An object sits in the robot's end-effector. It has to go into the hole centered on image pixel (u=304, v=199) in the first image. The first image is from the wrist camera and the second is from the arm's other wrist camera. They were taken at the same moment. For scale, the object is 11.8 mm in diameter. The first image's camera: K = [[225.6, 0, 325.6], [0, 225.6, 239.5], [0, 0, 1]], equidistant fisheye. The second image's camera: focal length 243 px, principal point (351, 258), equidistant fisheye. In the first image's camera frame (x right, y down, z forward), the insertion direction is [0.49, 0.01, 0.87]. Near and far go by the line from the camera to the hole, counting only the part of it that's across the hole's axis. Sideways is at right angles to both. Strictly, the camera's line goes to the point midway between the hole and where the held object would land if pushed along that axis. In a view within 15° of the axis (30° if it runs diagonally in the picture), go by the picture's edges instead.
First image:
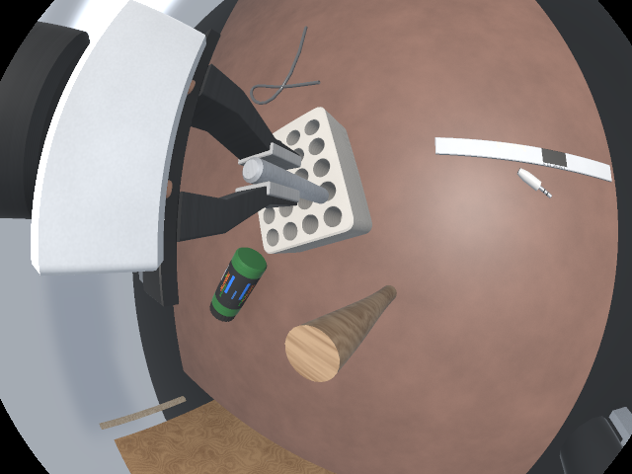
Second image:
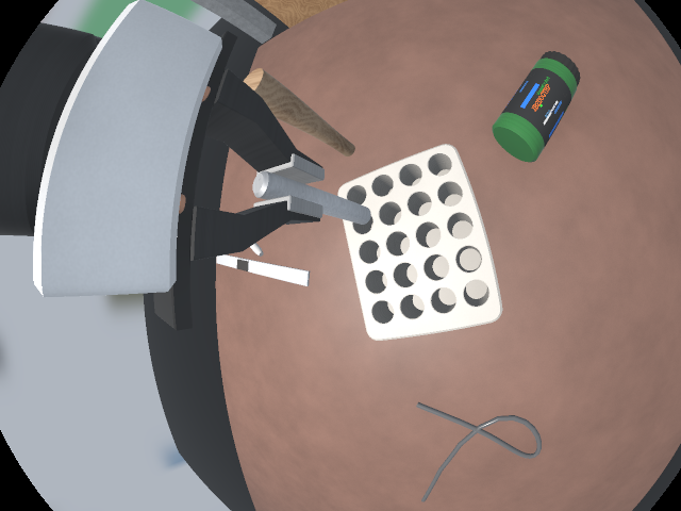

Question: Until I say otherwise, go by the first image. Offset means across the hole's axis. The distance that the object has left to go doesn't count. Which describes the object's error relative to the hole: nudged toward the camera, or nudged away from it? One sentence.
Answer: It's nudged toward the camera.
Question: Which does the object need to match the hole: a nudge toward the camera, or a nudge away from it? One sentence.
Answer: It needs a nudge away from the camera.
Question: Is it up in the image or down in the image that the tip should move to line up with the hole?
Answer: down
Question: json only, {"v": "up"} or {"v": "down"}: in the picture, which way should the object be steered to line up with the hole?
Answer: {"v": "down"}
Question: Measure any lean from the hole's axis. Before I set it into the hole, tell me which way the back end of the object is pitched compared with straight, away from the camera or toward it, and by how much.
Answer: Toward the camera by 8°
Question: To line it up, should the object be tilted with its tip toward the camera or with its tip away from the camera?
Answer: Tilt it 8° with its tip toward the camera.
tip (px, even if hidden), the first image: (322, 196)
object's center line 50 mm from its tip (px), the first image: (285, 181)
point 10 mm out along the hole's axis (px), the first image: (297, 197)
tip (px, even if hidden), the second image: (364, 216)
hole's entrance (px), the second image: (389, 213)
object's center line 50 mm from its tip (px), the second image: (307, 197)
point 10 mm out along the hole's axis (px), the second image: (383, 210)
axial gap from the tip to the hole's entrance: 2.0 mm
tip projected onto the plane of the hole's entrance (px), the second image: (366, 216)
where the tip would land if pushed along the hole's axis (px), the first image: (323, 196)
